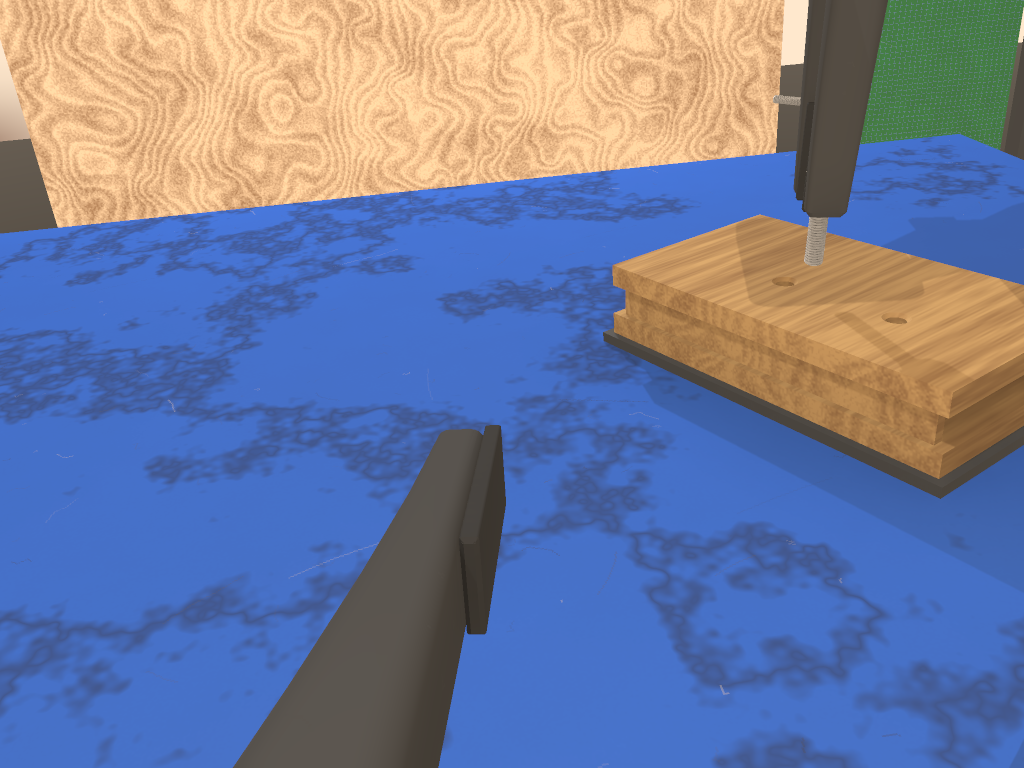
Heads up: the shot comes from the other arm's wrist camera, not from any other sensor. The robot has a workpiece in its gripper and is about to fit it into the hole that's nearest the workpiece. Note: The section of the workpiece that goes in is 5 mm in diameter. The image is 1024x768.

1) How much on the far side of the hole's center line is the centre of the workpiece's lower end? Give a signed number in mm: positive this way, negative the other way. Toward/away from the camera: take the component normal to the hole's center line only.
-7

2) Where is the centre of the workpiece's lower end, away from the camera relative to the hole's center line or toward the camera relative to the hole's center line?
toward

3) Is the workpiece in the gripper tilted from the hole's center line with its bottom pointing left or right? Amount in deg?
1.8 deg left

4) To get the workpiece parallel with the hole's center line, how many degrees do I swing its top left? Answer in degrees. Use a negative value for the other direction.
1.8

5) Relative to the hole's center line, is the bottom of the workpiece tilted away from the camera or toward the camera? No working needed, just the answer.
away
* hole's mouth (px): (784, 281)
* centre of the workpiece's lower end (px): (813, 261)
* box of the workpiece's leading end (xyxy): [804, 257, 822, 266]
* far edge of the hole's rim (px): (785, 278)
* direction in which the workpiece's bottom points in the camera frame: [0.09, 0.78, 0.62]
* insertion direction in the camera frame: [0.07, 0.88, 0.46]
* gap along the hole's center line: 9 mm
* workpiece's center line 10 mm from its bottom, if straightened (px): (816, 226)
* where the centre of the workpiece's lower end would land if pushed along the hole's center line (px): (811, 292)
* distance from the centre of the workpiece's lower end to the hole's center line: 10 mm
